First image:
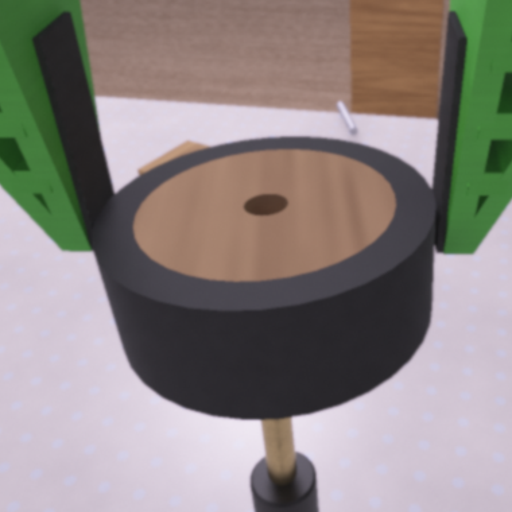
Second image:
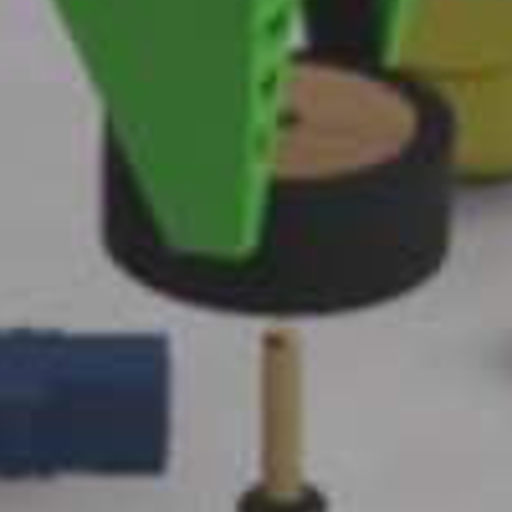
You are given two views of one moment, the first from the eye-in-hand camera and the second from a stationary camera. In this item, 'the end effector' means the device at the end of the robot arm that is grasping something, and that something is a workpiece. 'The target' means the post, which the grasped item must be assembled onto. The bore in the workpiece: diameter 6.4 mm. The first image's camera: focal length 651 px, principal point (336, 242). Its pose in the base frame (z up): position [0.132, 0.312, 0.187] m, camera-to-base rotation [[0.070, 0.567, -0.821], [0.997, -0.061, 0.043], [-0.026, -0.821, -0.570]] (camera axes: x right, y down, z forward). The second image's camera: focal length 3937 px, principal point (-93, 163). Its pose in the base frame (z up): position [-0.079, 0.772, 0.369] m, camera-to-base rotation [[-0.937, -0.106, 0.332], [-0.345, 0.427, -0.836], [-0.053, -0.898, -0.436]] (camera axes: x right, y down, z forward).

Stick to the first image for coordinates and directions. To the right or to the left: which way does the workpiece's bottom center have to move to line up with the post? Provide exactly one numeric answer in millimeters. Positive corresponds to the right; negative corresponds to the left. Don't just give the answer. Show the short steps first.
Bottom at (278, 306), post at (271, 377)
Gap along the axis ≈ 15.5 mm
Pushed straight on, it lands at (285, 375)
Its miss has a component of 14.7 px to the right
Scale that way ≈ 5.87 px/mm
Offset = 14.7 / 5.87 = 2.5 mm
Answer: -2.5
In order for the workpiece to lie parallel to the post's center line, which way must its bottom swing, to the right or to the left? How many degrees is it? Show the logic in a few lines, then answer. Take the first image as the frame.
Bottom at (278, 306)
10 mm back along its center line: (272, 254)
If it were straight, that would be at (273, 255)
The difference has a component of 1.4 px to the left
At about 6.72 px/mm, that's 1.4 / 6.72 = 0.2 mm
Its tail end leans asin(0.2 / 10) = 1° that way, so its bottom points to the right
Answer: 1 degree left
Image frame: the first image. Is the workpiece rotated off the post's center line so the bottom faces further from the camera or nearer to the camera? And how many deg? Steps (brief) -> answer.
Bottom at (278, 306)
10 mm back along its center line: (272, 254)
If it were straight, that would be at (273, 255)
The difference has a component of 1.4 px further from the camera
At about 3.88 px/mm, that's 1.4 / 3.88 = 0.4 mm
Its tail end leans asin(0.4 / 10) = 2° that way, so its bottom points nearer to the camera
Answer: 2 degrees nearer
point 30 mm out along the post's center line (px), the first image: (254, 231)
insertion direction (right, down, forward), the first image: [0.03, 0.82, 0.57]
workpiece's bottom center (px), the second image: (274, 241)
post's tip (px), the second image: (280, 331)
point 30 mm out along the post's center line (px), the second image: (277, 138)
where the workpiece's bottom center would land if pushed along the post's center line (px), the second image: (276, 339)
